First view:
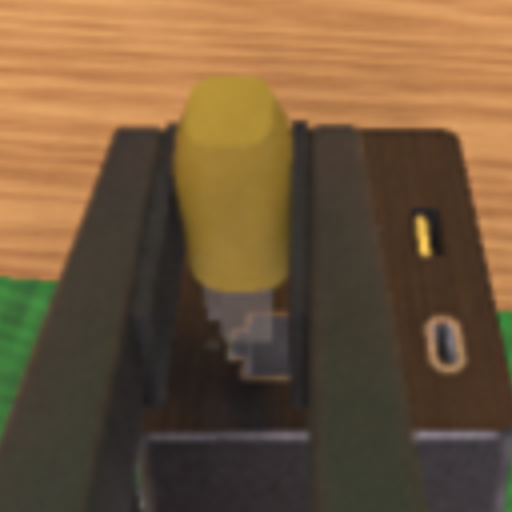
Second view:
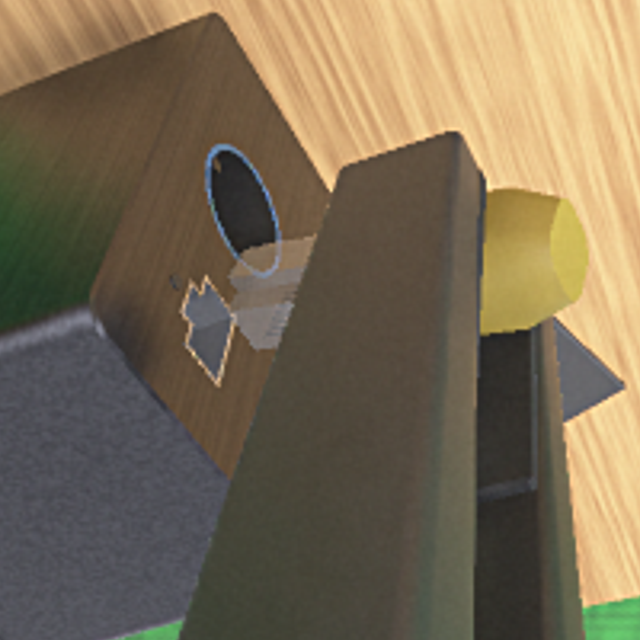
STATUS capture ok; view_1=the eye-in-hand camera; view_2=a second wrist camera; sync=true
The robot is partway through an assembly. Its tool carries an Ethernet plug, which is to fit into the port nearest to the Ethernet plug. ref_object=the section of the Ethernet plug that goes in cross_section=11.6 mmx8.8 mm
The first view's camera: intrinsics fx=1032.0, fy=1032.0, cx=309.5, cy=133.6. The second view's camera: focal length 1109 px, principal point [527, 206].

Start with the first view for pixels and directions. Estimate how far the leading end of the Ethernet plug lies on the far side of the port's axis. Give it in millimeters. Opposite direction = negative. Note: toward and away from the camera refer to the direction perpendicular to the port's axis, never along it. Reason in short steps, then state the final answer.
The first view: tip at [249, 305], port at [271, 344]
The second view: tip at [258, 296], port at [211, 330]
Let g be the gap along the axis, d the offset away from the first view's camera, and s the offset to the right in the first view
s ≈ -2.8 mm
In the first view it looks 5.5 mm out along the axis: 0.7 g + 0.72 d + 0.01 s = 5.5
In the second view it looks -2.1 mm across the axis (down is positive): -0.64 d + 0.77 s = -2.1
Solving: g = 8.0 mm, d = -0.1 mm
Answer: -0.1
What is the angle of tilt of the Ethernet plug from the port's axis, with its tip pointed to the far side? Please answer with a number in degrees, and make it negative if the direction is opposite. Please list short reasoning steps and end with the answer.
If it were straight, the Ethernet plug would be seen about 46° from end-on
It's seen about 31° from end-on
Its back end leans 46 - 31 = 15° to the near side, so its tip points to the far side
Answer: 15
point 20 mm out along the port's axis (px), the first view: [267, 238]
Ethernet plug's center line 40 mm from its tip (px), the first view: [230, 116]
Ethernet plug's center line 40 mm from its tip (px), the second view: [560, 250]
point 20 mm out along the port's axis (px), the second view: [356, 281]
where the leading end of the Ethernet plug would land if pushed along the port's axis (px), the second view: [198, 316]
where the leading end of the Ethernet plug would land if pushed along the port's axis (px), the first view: [251, 346]
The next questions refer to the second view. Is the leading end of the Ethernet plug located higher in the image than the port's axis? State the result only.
yes
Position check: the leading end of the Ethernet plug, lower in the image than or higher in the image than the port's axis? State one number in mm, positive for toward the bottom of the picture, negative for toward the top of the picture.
-2.1
